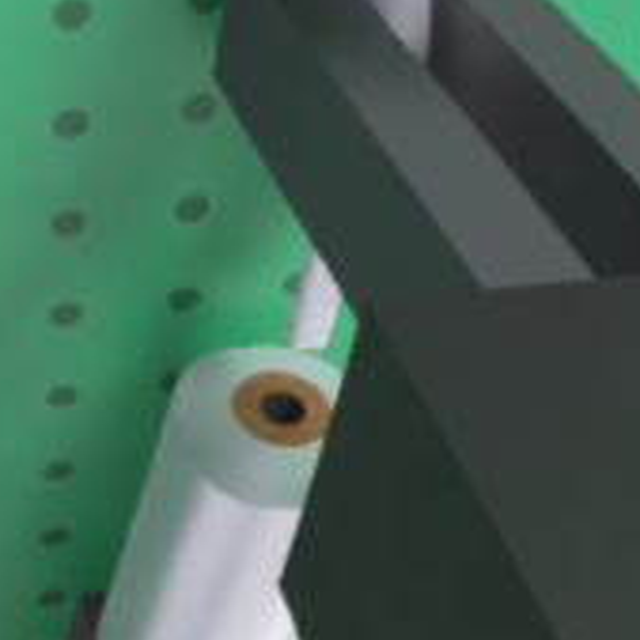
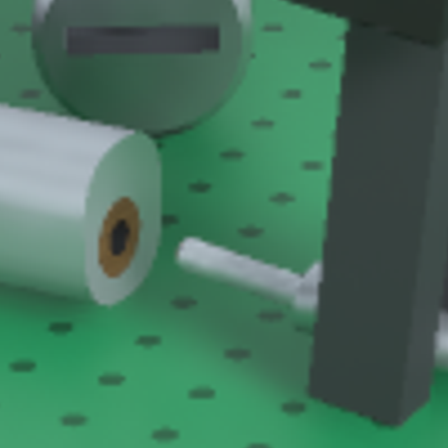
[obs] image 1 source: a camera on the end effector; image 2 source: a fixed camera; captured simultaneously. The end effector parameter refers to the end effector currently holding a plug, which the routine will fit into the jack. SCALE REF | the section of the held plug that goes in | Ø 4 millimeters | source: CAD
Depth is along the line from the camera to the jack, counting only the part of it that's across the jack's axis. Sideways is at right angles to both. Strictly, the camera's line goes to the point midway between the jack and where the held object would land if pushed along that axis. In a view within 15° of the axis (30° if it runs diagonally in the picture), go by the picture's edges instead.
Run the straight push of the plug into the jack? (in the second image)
Not yet. Swing the plug's rear end 7 degrees toward the top of the picture and 3 degrees to the near side, pivoting on its tip. Then push it straight in.
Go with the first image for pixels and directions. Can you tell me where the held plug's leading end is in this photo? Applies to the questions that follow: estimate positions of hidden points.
[305, 340]
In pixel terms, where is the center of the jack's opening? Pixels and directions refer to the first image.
[282, 408]
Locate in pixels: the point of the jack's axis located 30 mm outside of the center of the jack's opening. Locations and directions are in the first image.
[365, 161]
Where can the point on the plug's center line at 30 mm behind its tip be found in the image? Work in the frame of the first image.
[376, 49]
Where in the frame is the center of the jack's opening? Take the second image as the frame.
[119, 237]
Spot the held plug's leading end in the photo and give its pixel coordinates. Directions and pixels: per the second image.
[181, 251]
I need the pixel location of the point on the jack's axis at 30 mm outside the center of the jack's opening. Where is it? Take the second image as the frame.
[333, 283]
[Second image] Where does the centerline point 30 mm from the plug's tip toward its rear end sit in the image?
[397, 327]
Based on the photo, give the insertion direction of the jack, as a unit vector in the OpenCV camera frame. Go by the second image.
[-0.87, -0.22, 0.45]
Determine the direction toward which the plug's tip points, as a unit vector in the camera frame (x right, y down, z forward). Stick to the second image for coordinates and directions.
[-0.86, -0.33, 0.39]
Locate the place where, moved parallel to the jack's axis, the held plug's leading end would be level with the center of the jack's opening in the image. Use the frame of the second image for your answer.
[119, 238]
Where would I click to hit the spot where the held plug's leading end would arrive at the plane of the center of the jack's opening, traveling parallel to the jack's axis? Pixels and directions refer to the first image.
[282, 407]
